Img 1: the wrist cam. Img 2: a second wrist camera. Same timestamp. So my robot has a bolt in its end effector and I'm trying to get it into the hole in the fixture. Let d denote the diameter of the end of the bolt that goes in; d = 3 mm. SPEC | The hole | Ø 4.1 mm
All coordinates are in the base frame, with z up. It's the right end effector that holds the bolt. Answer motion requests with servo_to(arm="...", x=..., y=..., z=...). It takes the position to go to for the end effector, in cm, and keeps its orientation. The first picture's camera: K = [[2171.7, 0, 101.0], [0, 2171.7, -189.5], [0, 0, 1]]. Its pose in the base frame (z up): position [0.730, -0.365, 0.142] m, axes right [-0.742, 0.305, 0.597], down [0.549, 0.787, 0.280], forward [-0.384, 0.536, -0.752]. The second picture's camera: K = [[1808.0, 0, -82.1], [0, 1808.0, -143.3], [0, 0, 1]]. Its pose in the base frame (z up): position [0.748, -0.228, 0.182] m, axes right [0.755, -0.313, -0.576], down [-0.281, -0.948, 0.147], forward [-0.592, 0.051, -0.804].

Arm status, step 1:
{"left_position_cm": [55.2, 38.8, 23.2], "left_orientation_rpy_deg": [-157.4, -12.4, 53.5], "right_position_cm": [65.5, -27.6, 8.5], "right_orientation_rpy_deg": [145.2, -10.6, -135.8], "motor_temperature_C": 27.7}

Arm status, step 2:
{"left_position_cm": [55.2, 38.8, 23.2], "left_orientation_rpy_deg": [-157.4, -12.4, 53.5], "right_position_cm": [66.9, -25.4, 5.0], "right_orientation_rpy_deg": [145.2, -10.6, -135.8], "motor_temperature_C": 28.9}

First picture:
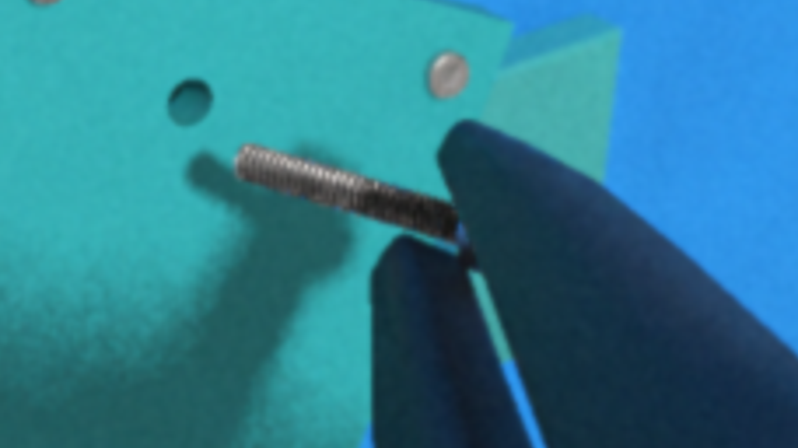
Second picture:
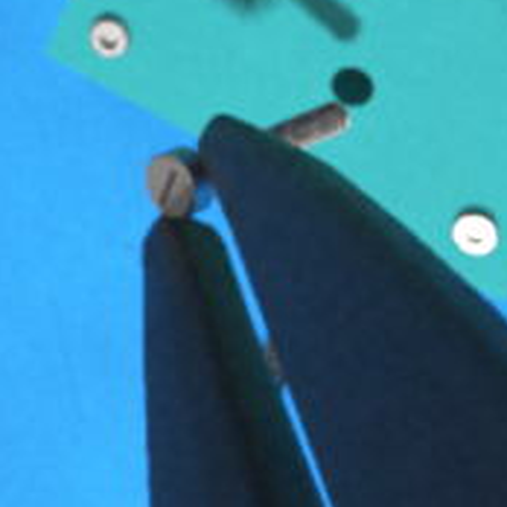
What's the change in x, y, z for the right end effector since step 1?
[1.4, 2.2, -3.5]
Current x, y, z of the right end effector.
[66.9, -25.4, 5.0]
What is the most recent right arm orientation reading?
[145.2, -10.6, -135.8]
